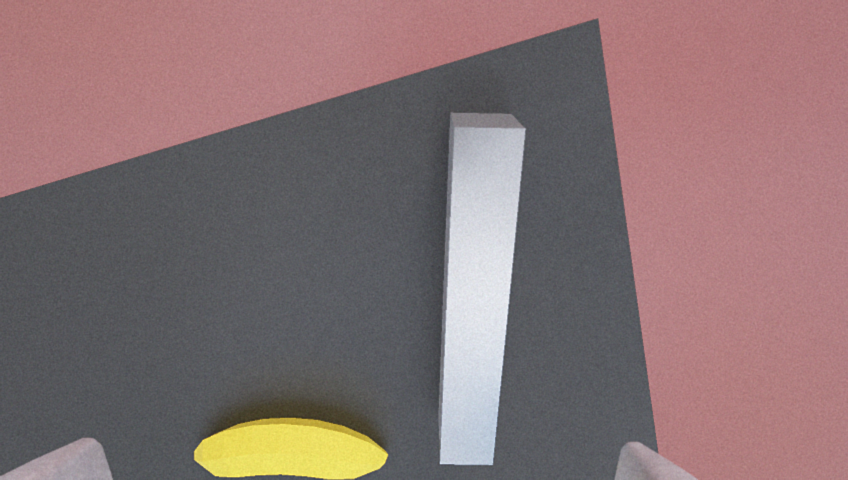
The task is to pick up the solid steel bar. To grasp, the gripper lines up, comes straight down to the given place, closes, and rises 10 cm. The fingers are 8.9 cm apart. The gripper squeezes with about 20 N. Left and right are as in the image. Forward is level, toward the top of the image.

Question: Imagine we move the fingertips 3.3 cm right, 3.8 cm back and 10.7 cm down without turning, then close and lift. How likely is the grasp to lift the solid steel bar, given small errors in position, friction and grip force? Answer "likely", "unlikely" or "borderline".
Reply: unlikely

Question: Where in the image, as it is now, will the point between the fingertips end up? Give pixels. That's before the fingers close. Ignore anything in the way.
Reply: [479, 323]
